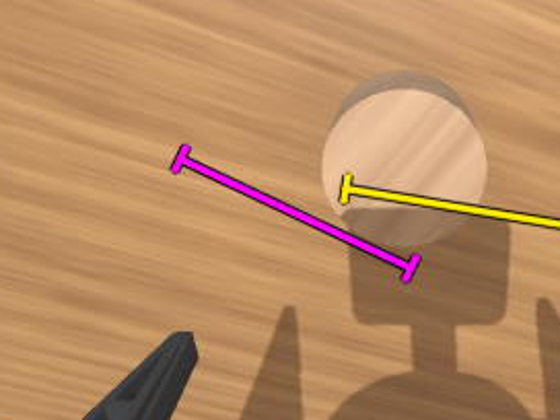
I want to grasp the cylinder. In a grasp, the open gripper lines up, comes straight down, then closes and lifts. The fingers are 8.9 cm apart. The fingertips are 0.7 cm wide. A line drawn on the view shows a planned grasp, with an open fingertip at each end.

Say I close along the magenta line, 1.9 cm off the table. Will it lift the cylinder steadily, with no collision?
No
